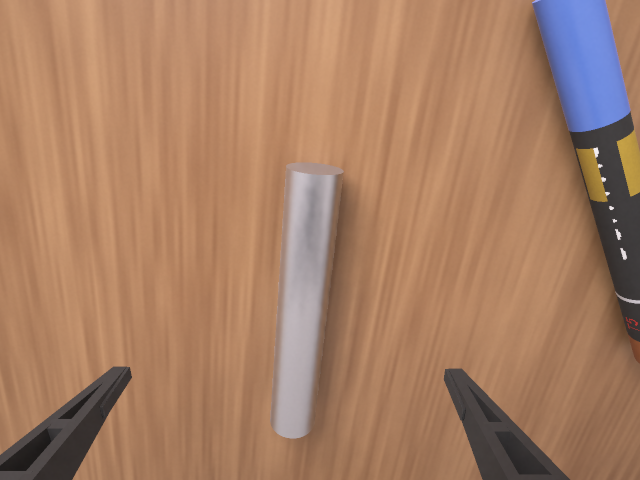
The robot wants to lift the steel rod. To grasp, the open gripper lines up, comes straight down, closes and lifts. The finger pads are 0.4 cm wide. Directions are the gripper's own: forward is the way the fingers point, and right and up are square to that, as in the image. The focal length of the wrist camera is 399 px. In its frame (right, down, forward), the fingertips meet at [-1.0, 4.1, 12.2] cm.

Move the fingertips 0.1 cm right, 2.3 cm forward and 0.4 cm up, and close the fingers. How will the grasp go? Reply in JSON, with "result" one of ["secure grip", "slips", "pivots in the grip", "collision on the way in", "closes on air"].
{"result": "slips"}
